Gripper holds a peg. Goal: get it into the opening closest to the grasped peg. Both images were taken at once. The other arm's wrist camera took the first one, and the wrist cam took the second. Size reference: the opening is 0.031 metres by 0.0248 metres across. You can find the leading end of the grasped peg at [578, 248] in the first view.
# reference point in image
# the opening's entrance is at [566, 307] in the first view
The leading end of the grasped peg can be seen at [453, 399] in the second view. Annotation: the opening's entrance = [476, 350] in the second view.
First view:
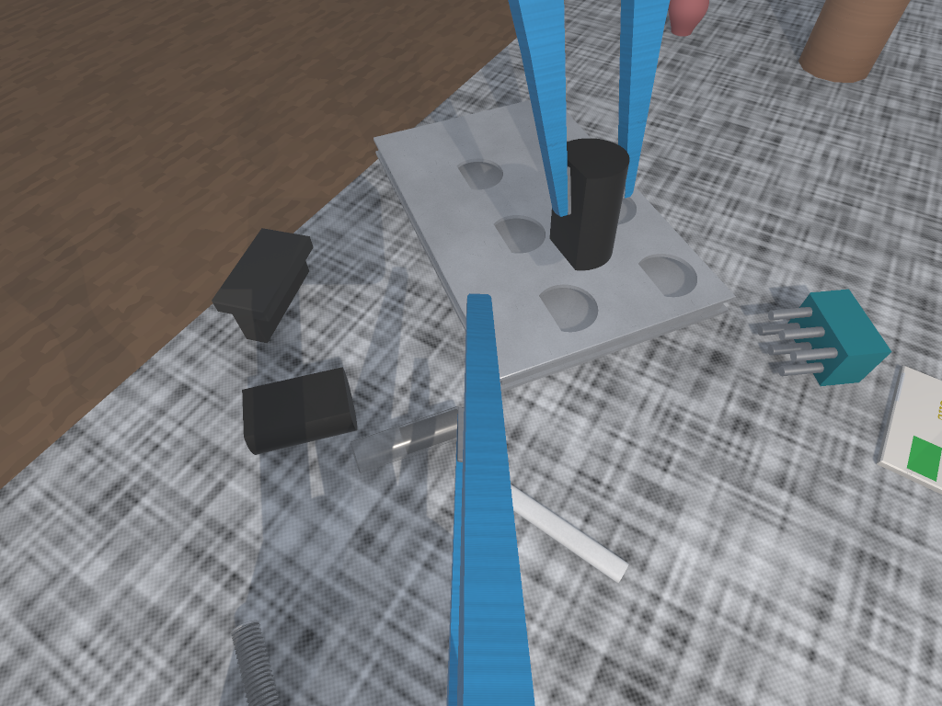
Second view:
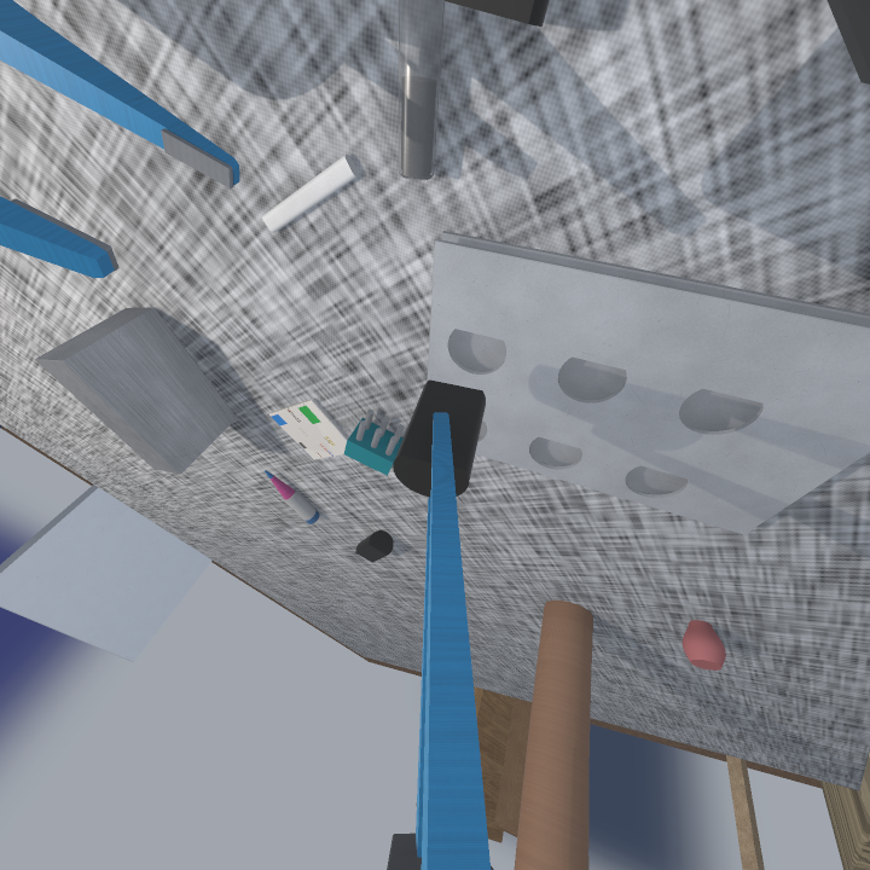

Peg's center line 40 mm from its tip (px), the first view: [589, 165]
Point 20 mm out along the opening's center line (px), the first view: [572, 279]
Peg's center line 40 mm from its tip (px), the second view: [432, 468]
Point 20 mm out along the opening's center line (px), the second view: [466, 373]
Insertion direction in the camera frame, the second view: [0.32, -0.70, 0.64]
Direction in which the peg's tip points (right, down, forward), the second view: [0.23, -0.72, 0.65]
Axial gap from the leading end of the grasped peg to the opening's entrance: 40 mm
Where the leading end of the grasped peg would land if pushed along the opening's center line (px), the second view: [476, 349]
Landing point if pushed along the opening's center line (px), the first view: [566, 307]
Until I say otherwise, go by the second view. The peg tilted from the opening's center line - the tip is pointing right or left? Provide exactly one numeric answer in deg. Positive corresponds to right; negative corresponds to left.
-5.2
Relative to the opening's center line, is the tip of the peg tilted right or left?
Left
